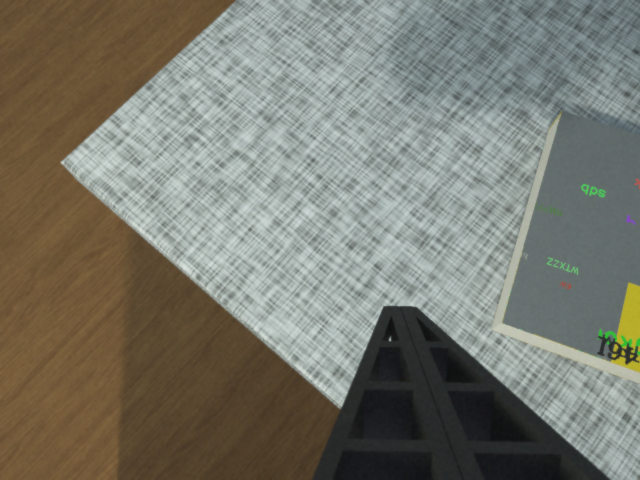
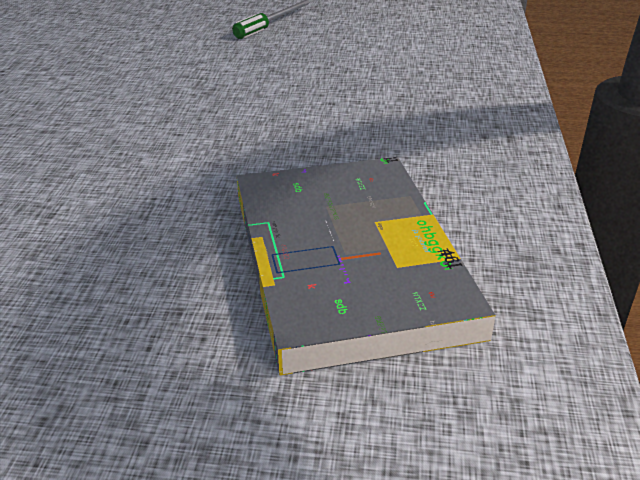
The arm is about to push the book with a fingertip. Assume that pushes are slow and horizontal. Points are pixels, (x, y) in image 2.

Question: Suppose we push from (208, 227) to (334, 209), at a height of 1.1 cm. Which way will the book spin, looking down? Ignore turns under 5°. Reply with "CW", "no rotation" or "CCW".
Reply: CW
